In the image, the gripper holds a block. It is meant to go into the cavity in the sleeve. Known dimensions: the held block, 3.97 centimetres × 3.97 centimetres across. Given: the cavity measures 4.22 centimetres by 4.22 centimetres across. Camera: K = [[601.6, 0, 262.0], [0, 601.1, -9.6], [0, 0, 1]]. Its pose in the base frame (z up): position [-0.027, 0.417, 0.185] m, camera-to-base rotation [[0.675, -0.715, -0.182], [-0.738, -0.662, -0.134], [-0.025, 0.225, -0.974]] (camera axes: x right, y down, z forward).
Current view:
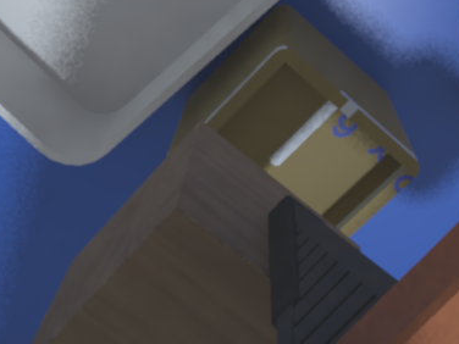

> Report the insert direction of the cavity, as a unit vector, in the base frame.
[0.00, 0.00, -1.00]
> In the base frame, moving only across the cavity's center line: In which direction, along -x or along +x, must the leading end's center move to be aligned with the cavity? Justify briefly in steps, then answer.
Move right ≈ 15.4 mm, along [0.63, -0.77, 0.00]
Move farther from the camera ≈ 3.4 mm, along [-0.77, -0.63, 0.00]
x: 15.4 × 0.63 + 3.4 × -0.77 = 7.1 mm
Answer: +x
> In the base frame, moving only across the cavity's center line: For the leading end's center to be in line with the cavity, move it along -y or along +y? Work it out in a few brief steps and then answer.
Move right ≈ 15.4 mm, along [0.63, -0.77, 0.00]
Move farther from the camera ≈ 3.4 mm, along [-0.77, -0.63, 0.00]
y: 15.4 × -0.77 + 3.4 × -0.63 = -14.0 mm
Answer: -y
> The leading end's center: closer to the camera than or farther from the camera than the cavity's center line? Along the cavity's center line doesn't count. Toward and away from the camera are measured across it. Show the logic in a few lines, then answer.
Leading end at (214, 252), cavity at (289, 171)
Gap along the axis ≈ 38.2 mm
Pushed straight in, it lands at (230, 156)
Its miss has a component of 12.0 px closer to the camera
Scale that way ≈ 3.54 px/mm
Offset = 12.0 / 3.54 = 3.4 mm
Answer: closer
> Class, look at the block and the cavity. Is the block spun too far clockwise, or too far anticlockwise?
anticlockwise
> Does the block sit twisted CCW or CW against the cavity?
It sits twisted 2° CCW.
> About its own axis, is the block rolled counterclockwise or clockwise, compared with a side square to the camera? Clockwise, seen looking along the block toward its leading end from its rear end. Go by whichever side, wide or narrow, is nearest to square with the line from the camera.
clockwise
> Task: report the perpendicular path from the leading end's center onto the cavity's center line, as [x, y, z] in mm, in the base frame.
[7.2, -14.1, 0.0]
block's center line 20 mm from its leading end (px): (202, 332)
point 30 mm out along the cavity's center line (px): (292, 246)
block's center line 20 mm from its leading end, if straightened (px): (202, 332)
